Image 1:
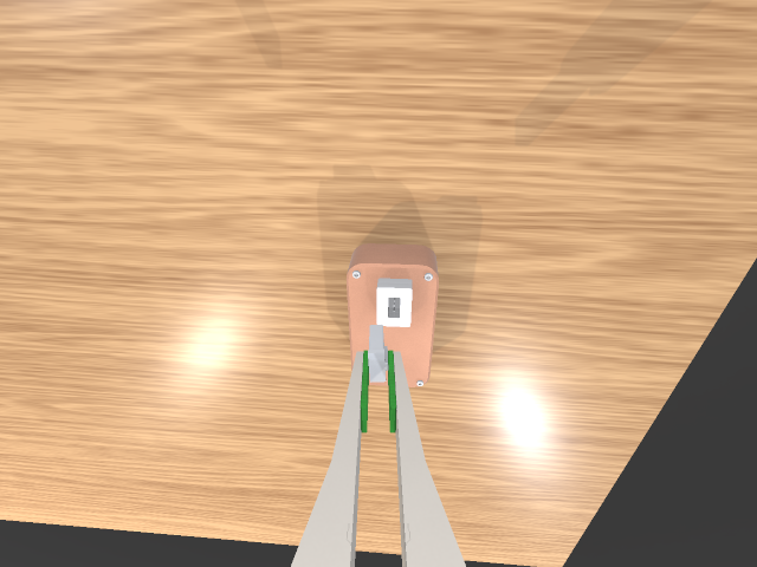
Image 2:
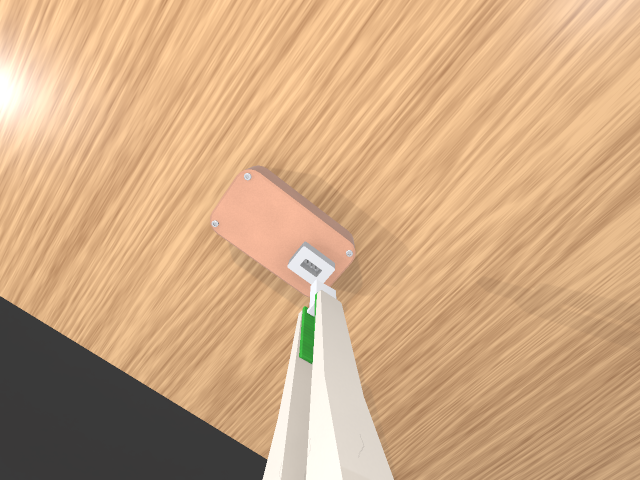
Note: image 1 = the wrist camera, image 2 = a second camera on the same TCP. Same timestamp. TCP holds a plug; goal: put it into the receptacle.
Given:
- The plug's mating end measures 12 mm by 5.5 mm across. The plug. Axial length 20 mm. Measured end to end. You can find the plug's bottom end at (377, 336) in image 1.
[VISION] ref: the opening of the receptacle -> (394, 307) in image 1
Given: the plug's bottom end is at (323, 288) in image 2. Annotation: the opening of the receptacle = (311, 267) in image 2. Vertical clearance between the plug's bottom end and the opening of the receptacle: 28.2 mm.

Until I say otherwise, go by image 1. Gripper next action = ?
Tilt the plug's tail end 3.7° left and 6.9° away from the camera, pivoting on its leading end. Turn it 3.2° clockwise, as seen from its tail end. Shift the plug 0.0065 m right and 0.0052 m away from the camera. Then push it straight in.
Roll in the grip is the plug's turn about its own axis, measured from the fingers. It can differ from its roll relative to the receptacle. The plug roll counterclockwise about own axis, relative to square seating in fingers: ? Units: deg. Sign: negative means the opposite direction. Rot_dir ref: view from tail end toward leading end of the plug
3.2
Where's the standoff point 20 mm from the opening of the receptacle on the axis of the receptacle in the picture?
(392, 334)
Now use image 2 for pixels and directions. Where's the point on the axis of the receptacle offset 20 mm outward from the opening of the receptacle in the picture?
(308, 283)
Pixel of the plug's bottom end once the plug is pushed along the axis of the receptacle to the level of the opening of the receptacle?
(325, 265)
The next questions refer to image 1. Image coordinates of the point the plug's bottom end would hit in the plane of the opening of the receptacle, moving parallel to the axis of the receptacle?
(381, 298)
